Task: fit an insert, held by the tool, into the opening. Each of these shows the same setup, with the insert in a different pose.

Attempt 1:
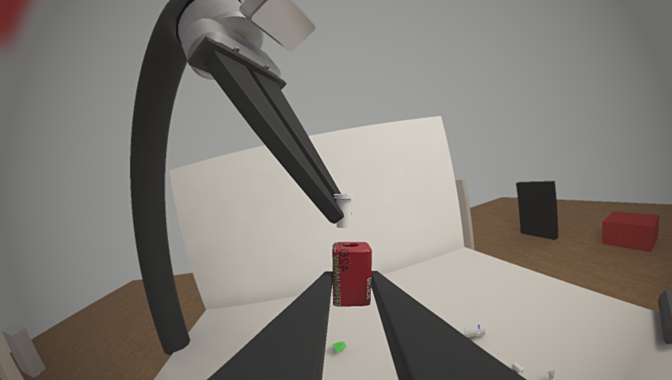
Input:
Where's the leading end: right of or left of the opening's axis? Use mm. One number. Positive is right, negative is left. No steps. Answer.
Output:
-3.5
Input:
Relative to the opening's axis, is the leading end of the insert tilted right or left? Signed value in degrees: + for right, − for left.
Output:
0
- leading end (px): (343, 227)
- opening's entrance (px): (350, 244)
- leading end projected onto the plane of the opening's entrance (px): (343, 245)

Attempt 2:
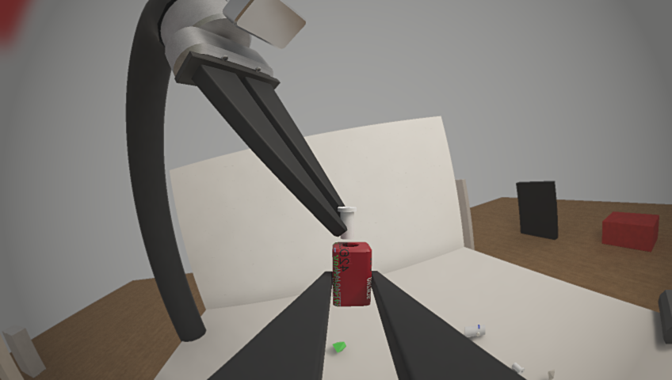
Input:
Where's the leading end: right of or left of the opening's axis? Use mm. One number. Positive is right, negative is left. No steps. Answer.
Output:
-1.8
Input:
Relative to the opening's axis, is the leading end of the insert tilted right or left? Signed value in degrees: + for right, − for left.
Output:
0
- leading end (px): (347, 238)
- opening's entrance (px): (350, 244)
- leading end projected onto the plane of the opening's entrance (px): (347, 243)

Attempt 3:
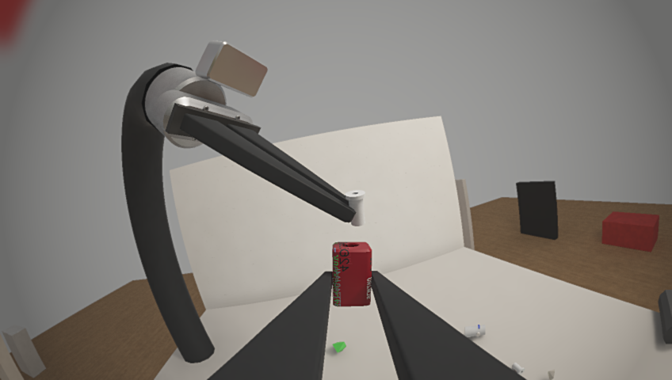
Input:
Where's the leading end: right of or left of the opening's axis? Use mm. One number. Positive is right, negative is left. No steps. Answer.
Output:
4.1
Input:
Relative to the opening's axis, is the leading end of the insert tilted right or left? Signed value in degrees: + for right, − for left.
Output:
6
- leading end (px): (358, 223)
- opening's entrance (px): (350, 244)
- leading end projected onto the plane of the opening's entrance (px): (358, 244)
